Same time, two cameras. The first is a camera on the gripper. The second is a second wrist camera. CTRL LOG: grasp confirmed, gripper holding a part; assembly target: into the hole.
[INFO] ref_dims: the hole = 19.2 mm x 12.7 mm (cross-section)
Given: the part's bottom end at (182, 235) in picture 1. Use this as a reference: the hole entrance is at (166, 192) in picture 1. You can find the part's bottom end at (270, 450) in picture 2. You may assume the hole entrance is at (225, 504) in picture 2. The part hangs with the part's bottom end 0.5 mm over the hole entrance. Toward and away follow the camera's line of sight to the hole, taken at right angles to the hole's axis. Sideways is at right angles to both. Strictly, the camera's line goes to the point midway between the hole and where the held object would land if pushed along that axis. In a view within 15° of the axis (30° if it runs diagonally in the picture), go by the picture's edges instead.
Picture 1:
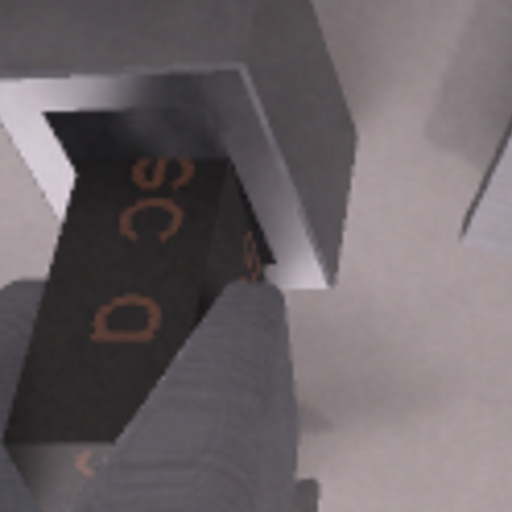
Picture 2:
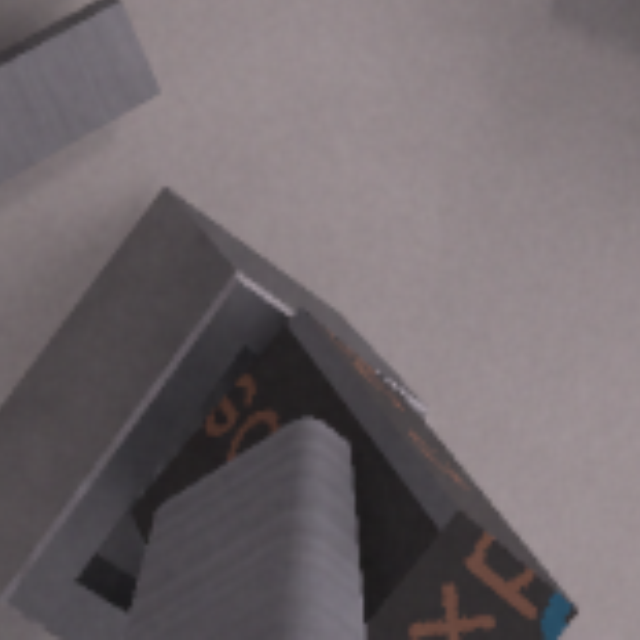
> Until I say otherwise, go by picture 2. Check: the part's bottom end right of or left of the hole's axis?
Right
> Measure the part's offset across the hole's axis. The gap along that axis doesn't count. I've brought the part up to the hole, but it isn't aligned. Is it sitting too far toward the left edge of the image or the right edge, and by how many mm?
The right edge, 5 mm
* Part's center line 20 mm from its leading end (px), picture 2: (377, 621)
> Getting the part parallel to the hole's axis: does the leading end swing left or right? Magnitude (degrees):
Left, 2°
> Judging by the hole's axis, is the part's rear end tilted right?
No
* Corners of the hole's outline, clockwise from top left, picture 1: (41, 111), (207, 104), (278, 264), (129, 270)
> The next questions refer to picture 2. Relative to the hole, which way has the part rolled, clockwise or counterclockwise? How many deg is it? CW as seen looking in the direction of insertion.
Clockwise, 4°
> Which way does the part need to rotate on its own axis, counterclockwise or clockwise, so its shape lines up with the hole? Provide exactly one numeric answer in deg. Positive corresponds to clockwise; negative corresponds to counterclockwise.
-4
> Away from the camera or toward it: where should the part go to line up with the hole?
Away from it
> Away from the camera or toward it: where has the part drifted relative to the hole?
Toward it
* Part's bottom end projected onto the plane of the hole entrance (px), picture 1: (183, 231)
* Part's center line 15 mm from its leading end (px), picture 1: (148, 386)
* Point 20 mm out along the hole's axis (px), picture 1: (118, 404)
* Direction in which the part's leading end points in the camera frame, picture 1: [0.01, -0.83, 0.56]
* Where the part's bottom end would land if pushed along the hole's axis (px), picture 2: (267, 447)
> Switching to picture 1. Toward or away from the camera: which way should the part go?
Toward the camera
